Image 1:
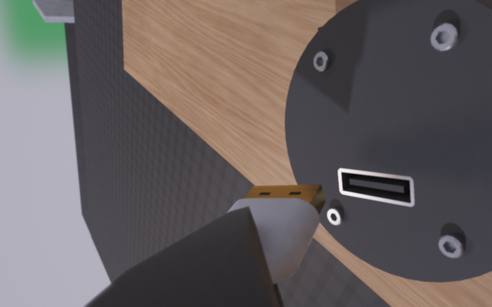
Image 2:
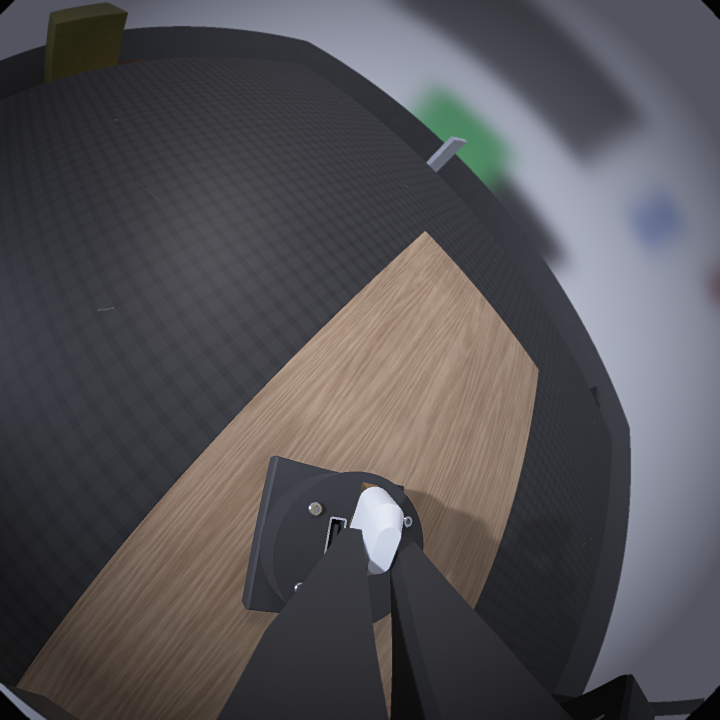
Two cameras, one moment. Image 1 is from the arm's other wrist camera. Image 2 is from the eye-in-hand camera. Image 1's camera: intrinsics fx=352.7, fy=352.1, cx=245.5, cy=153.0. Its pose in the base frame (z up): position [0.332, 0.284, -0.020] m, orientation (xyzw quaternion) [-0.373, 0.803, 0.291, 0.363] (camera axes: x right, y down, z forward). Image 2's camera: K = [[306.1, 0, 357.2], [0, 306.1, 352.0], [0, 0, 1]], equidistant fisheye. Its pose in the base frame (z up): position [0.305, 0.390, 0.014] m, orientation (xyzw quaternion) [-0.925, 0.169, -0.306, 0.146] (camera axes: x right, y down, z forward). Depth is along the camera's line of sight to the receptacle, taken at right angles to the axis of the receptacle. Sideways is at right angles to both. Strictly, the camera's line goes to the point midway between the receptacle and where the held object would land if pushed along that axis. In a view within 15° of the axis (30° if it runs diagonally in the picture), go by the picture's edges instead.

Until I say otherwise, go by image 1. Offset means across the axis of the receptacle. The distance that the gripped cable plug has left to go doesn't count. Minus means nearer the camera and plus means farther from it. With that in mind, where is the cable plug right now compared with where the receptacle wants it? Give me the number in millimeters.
+14 mm
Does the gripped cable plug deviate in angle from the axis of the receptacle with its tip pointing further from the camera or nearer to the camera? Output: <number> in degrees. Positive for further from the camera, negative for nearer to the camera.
14.6
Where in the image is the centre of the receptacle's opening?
[372, 186]
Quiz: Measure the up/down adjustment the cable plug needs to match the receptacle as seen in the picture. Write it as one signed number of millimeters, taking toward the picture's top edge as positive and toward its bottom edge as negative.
-6 mm
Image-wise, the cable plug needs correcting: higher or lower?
Lower
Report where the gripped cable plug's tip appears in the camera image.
[288, 193]
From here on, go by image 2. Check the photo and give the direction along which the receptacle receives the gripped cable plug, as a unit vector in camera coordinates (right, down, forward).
[-0.52, 0.37, 0.77]
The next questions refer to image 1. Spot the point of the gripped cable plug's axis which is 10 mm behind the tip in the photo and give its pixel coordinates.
[273, 214]
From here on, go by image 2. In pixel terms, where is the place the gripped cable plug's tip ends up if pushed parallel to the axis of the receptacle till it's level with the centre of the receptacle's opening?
[340, 507]
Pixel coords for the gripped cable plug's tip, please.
[361, 509]
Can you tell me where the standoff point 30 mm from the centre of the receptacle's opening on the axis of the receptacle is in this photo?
[378, 557]
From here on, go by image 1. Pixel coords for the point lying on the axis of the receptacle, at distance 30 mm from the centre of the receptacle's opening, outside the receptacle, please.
[290, 220]
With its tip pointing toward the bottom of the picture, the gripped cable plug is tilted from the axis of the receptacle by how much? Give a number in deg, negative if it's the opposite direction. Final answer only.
-23.6
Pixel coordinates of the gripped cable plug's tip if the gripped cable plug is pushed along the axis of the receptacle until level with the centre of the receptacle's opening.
[327, 179]
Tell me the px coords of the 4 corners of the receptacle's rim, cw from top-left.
[340, 171], [410, 180], [411, 203], [342, 191]
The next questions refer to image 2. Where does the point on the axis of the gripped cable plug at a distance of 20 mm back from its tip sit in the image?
[374, 533]
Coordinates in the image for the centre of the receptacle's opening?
[334, 544]
